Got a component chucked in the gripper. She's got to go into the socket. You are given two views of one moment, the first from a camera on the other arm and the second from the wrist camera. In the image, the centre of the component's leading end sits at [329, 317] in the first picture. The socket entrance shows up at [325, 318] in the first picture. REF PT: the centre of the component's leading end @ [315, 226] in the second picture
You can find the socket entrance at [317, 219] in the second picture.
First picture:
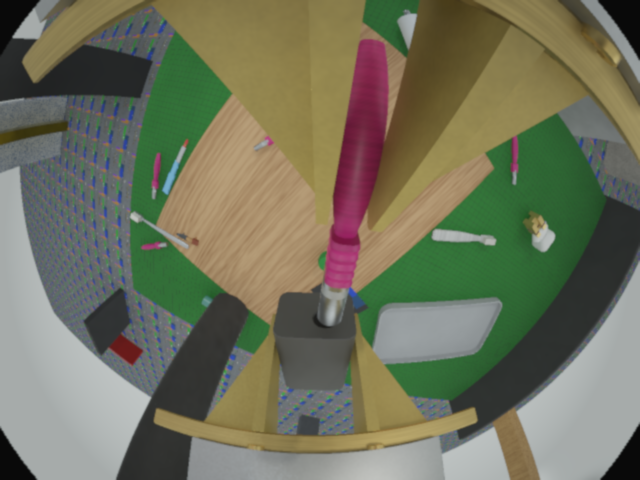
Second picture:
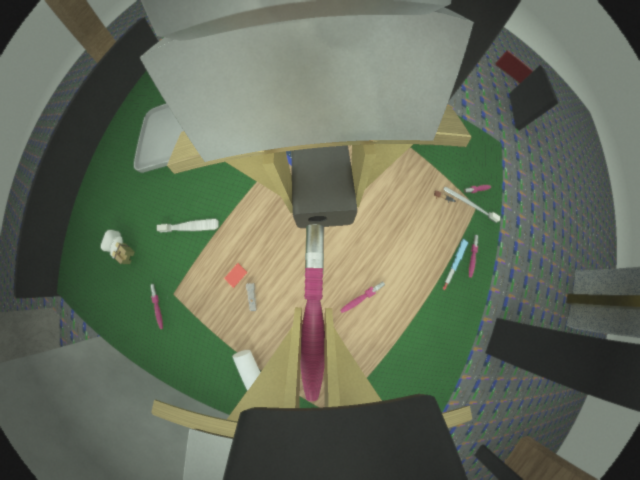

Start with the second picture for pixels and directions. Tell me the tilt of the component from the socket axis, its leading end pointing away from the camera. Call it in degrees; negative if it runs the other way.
-1

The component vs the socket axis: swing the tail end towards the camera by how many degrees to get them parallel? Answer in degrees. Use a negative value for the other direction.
1

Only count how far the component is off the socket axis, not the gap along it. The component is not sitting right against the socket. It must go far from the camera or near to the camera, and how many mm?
Far from the camera, by 3.2 mm.

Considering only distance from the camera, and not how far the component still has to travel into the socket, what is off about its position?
It is too close to the camera

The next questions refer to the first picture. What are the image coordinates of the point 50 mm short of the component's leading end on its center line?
[357, 156]

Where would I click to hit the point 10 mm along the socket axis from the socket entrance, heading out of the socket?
[326, 298]

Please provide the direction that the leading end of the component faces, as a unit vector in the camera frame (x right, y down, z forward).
[-0.10, 0.86, 0.49]

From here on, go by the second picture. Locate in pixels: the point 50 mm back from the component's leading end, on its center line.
[312, 343]

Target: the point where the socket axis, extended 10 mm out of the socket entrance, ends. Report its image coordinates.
[319, 240]

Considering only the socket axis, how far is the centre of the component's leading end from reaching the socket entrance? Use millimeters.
4.4 mm

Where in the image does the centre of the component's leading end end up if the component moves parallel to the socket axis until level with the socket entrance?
[314, 217]

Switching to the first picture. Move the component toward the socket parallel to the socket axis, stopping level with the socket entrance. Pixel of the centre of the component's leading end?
[328, 325]

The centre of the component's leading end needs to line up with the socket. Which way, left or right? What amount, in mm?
Left, 1.4 mm

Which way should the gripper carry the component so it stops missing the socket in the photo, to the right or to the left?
It should carry it to the left.

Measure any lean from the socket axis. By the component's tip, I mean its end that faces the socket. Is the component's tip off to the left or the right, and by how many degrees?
The left, 5°

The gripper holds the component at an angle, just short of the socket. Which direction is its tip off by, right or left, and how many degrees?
Left, 5 degrees
